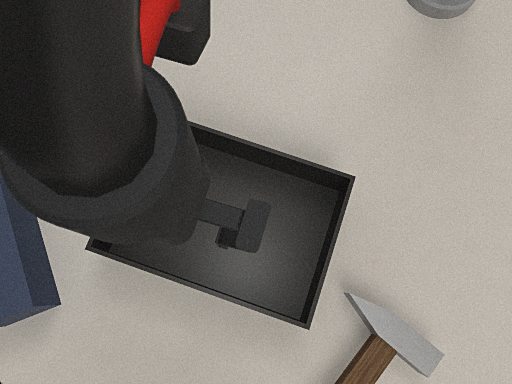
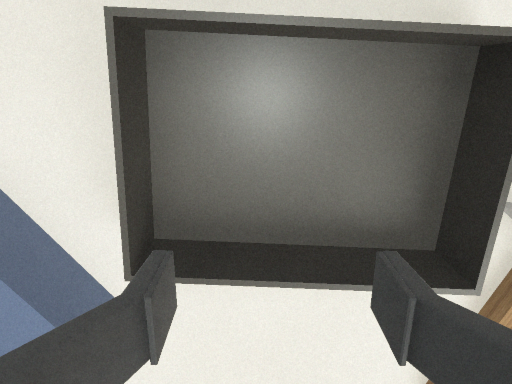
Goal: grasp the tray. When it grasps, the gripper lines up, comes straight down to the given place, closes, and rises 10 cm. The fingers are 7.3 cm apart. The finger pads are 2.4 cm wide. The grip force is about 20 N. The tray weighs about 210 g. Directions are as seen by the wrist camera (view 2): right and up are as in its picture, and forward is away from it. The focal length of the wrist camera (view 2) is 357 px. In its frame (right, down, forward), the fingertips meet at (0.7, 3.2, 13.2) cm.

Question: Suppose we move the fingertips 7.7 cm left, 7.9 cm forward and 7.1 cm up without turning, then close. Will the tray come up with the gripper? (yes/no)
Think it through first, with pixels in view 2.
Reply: Open fingertips: (76, 126) and (199, 126)
Their height above the table: 2.4 cm
Way in: clear.
The fingers overlap it by 3.0 cm from their tips.
Width at the pads: 0.4 cm
Once gripped, the pads press on it head-on.
Weight: about 210 g
Center of mass: (306, 155), 10.4 cm horizontally from the middle of where it's gripped
The pads can hold that.
Answer: yes

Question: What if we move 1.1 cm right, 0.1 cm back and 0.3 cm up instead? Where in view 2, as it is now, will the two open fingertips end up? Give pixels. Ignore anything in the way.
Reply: (204, 271) and (402, 271)

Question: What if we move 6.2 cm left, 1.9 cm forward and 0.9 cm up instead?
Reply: (39, 246) and (211, 247)

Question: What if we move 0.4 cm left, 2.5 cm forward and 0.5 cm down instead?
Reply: (178, 276) and (344, 277)

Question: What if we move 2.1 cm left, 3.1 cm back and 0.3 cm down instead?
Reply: (78, 317) and (335, 318)

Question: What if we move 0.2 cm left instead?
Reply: (169, 279) and (367, 279)

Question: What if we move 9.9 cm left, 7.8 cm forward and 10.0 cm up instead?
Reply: (37, 77) and (161, 77)

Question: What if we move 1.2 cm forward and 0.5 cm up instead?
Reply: (182, 260) and (363, 260)

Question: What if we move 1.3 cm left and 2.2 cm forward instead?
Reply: (156, 266) and (325, 266)
